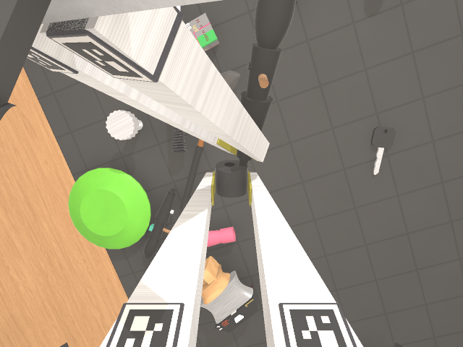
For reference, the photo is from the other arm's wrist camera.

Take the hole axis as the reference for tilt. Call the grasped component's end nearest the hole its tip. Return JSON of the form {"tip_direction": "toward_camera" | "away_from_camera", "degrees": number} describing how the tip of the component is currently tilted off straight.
{"tip_direction": "away_from_camera", "degrees": 10}
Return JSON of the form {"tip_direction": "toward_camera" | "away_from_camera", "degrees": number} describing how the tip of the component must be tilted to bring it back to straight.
{"tip_direction": "toward_camera", "degrees": 10}
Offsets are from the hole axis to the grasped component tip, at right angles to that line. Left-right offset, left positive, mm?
-8 mm
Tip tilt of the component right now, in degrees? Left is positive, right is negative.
+9°
